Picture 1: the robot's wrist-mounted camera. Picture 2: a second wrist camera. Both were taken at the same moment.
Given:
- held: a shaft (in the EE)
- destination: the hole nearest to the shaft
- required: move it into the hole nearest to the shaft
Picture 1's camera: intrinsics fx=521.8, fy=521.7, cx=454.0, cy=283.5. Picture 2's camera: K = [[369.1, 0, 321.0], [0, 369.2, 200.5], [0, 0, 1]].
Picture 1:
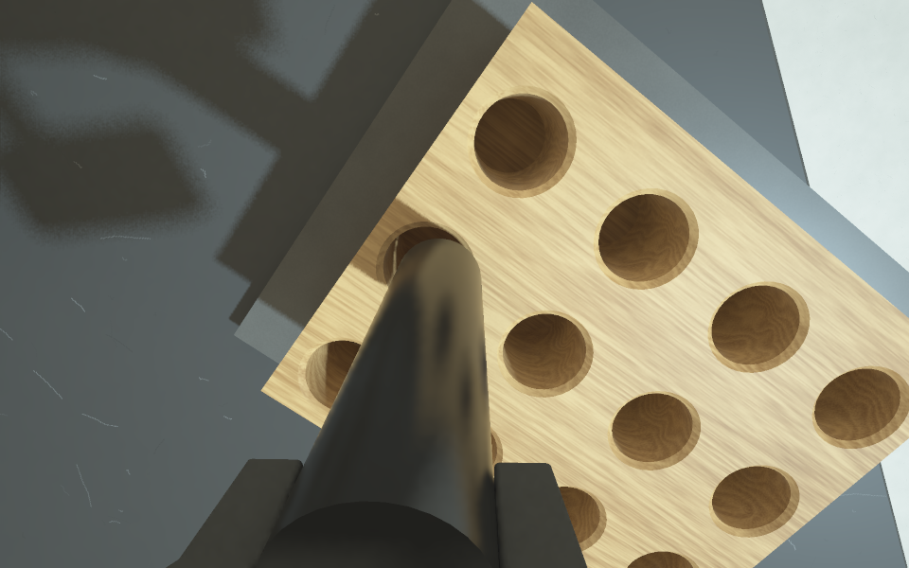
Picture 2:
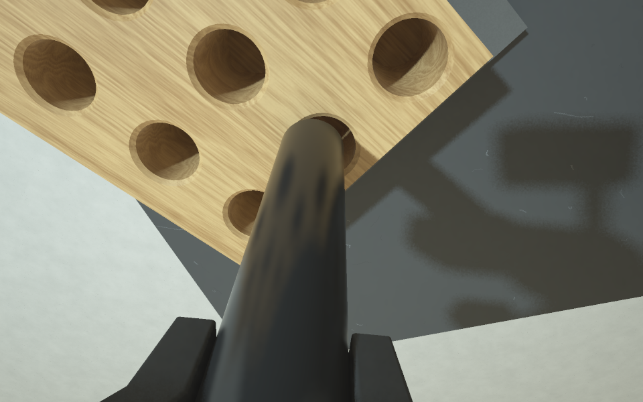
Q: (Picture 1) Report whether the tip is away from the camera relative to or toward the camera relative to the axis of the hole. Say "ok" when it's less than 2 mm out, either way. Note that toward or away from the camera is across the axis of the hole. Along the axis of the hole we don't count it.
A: ok

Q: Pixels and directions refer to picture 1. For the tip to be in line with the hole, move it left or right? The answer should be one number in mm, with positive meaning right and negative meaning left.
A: -4.7

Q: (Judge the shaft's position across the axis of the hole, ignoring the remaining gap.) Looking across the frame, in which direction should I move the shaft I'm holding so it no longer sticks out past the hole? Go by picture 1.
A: To the left.
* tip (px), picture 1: (439, 279)
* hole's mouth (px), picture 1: (425, 271)
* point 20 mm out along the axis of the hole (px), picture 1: (420, 291)
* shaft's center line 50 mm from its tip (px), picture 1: (426, 347)
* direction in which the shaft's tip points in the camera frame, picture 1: [0.03, -0.31, 0.95]
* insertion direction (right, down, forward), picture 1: [0.03, -0.31, 0.95]
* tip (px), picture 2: (312, 149)
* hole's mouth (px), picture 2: (323, 149)
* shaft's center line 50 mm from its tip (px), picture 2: (301, 218)
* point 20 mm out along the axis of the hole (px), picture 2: (321, 171)
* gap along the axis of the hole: 4.3 mm
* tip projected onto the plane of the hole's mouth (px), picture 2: (312, 145)
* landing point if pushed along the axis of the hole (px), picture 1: (439, 275)

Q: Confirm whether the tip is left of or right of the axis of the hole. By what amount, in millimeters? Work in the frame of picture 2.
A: left, 4.5 mm
